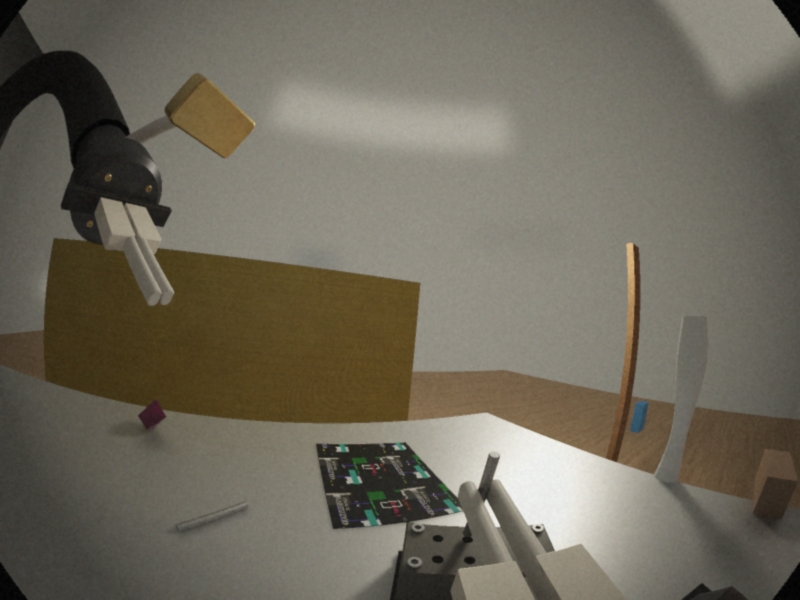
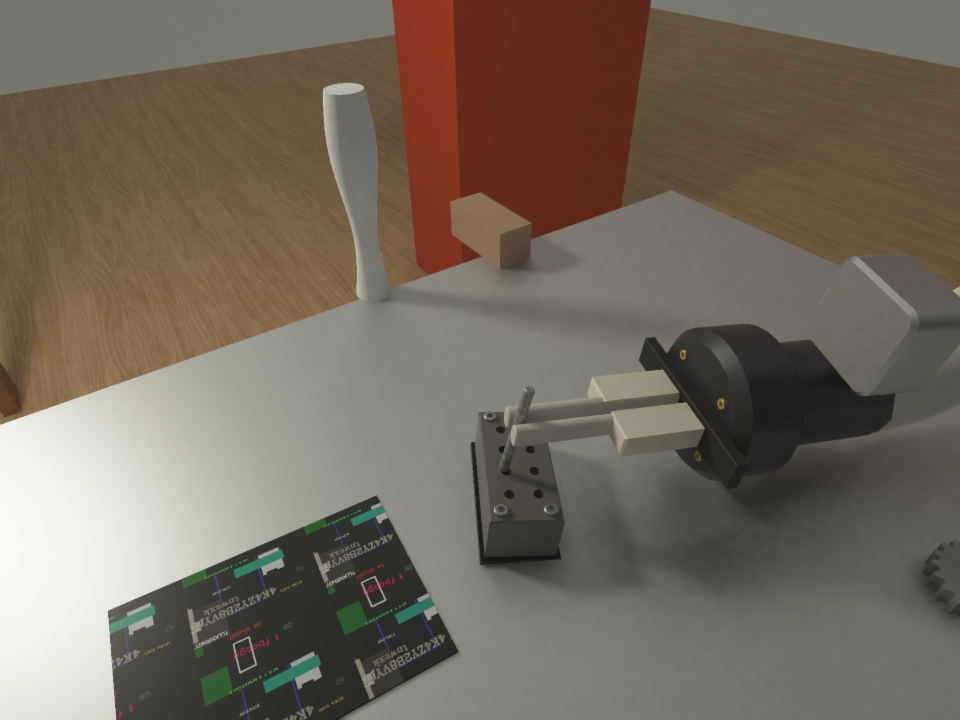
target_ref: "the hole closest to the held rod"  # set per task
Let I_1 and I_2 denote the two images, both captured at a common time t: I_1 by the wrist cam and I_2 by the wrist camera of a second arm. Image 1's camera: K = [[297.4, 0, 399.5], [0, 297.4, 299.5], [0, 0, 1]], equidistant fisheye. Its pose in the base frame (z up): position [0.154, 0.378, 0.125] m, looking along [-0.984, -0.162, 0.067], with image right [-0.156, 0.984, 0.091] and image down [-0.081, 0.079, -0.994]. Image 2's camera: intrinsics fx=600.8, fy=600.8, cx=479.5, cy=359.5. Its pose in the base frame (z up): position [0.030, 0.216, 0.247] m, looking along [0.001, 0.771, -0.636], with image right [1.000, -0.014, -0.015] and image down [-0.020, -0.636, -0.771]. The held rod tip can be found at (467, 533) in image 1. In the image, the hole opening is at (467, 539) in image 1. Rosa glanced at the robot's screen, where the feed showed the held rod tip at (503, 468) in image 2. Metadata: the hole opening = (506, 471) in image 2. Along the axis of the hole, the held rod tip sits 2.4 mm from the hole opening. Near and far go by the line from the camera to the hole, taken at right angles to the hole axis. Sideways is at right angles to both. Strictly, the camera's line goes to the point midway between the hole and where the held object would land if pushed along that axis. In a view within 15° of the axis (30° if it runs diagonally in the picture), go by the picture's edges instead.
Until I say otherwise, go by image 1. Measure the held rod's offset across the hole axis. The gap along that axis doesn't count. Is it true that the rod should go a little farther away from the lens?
No

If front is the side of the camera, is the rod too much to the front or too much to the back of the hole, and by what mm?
Too much to the back, 1 mm.

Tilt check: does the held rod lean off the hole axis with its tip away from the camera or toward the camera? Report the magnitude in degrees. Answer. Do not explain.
Away, 7°

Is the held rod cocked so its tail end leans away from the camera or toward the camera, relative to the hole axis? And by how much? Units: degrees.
Toward, 7°

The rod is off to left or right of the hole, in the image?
Left

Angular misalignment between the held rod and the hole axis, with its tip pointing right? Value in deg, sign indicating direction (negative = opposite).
-3

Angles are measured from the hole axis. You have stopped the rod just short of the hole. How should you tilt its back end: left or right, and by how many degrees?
Left, 3°
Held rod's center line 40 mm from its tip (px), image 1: (489, 472)
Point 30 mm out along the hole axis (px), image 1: (480, 491)
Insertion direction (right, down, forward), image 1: [-0.08, 1.00, 0.02]
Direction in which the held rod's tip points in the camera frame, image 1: [-0.09, 0.98, 0.15]
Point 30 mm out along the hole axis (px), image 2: (513, 426)
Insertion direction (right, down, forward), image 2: [-0.07, 0.77, 0.63]
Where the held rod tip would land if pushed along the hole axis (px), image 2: (503, 471)
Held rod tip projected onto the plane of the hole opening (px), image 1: (466, 537)

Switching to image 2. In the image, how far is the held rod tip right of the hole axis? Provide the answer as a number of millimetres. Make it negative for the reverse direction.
-1

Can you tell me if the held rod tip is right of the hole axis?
No
